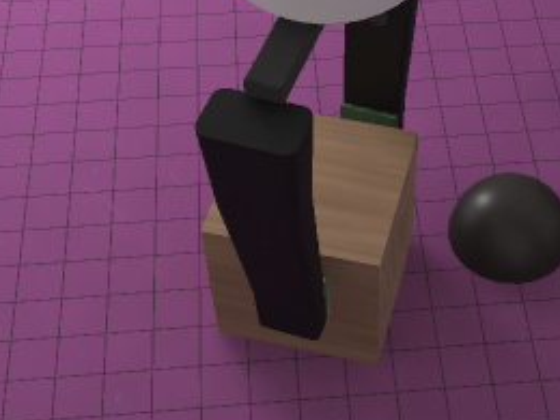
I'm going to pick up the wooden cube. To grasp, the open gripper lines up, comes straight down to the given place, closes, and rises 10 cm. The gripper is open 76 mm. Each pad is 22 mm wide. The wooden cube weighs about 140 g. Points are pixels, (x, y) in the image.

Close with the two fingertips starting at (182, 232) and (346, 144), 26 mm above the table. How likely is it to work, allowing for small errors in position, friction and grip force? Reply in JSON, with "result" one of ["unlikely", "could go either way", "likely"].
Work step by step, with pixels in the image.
Way in: clear.
The fingers overlap it by 36 mm from their tips.
They meet a corner or a slope.
That's too steep for friction to hold.
Answer: {"result": "unlikely"}
